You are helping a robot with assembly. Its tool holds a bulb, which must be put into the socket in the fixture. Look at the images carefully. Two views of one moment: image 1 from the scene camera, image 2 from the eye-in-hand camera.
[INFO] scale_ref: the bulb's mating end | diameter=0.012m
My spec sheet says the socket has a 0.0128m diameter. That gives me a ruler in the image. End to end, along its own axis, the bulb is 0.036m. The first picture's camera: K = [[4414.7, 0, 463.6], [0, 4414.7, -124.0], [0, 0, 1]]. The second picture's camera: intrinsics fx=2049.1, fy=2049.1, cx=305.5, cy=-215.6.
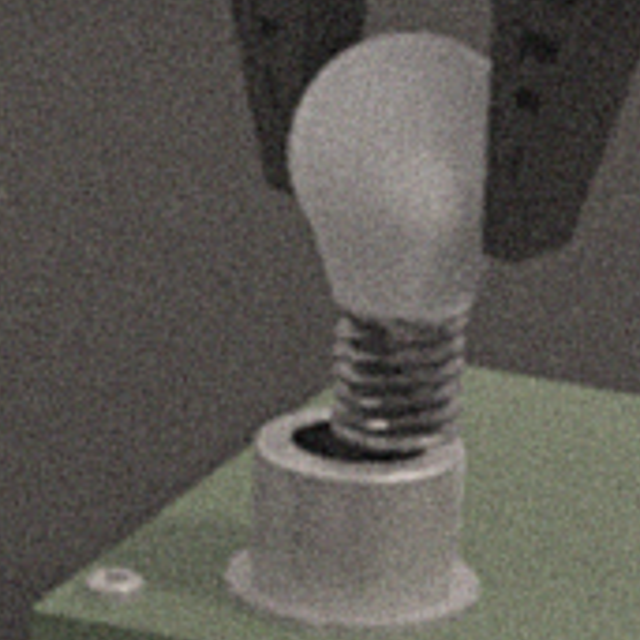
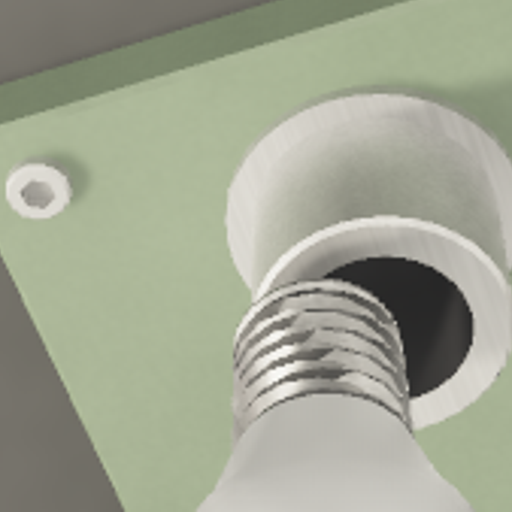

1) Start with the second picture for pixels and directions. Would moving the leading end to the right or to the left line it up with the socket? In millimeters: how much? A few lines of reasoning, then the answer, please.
Leading end at (316, 342), socket at (383, 331)
Gap along the axis ≈ 2.3 mm
Pushed straight in, it lands at (316, 321)
Its miss has a component of 66.9 px to the left
Scale that way ≈ 14.2 px/mm
Offset = 66.9 / 14.2 = 4.7 mm
Answer: 4.7 mm right
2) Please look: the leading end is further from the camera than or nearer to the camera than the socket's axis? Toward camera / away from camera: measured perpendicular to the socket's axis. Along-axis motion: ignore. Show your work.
The second picture: leading end at (316, 342), socket at (383, 331)
The first picture: leading end at (395, 431), socket at (360, 440)
Let g be the gap along the axis, d the offset away from the second picture's camera, and s the offset to the right in the second picture
s ≈ -4.7 mm
In the second picture it looks 0.4 mm out along the axis: 0.62 g + 0.79 d + 0.02 s = 0.4
In the first picture it looks 1.0 mm out along the axis: 0.94 g + 0.26 d + 0.2 s = 1.0
Solving: g = 2.4 mm, d = -1.3 mm
Answer: Nearer
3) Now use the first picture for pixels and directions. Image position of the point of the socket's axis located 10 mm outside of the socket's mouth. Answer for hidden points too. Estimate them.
(366, 334)
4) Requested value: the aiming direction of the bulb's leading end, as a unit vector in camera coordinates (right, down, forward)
[-0.06, 0.98, 0.17]
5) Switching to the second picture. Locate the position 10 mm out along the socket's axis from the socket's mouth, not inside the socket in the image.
(390, 428)
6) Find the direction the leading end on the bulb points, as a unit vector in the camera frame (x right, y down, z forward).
[-0.04, -0.42, 0.91]
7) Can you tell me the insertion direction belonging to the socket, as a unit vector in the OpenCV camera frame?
[-0.01, -0.39, 0.92]
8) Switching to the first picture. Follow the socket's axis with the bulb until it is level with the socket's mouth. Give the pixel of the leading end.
(394, 456)
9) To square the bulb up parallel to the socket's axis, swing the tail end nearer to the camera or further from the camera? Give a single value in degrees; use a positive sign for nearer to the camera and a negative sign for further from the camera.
2
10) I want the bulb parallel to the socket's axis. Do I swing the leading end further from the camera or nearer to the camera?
Further
